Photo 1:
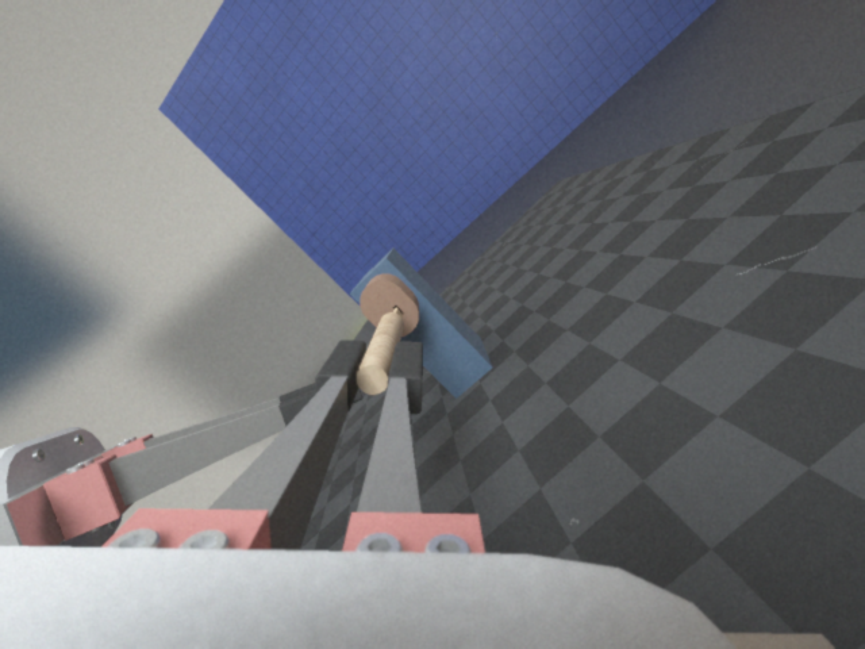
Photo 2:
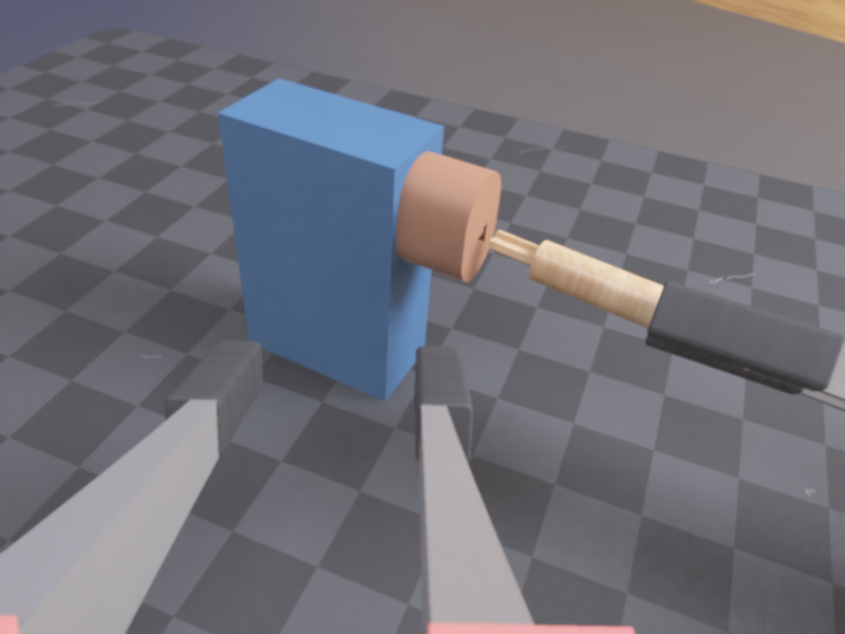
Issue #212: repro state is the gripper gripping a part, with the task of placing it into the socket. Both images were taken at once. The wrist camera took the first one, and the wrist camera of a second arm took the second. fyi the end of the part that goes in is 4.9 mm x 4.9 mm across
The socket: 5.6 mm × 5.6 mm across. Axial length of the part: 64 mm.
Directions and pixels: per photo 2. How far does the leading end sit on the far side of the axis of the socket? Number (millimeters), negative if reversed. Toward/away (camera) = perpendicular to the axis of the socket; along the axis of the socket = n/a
0.0

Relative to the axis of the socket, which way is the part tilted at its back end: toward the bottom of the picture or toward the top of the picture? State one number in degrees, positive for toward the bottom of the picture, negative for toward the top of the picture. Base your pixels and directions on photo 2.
3

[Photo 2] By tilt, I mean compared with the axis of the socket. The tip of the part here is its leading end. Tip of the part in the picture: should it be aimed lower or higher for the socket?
lower

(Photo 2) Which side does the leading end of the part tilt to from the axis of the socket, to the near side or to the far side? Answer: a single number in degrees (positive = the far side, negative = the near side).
3

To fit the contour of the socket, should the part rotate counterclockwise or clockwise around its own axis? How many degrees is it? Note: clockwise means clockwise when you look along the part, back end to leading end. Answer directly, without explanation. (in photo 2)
17° counterclockwise
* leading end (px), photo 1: [395, 314]
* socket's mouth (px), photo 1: [395, 313]
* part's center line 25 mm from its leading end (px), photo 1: [388, 334]
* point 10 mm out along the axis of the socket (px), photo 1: [394, 318]
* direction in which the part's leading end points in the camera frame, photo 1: [0.03, -0.33, 0.94]
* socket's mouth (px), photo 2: [481, 237]
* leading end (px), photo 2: [492, 241]
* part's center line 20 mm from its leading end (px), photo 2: [568, 272]
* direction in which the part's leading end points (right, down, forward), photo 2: [-0.85, -0.40, 0.35]
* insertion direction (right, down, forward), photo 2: [-0.89, -0.34, 0.31]
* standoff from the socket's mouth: 2.9 mm
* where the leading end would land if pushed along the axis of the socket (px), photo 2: [481, 237]
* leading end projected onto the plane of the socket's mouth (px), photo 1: [395, 312]

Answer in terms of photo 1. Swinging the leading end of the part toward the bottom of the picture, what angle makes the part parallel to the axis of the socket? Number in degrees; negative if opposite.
4
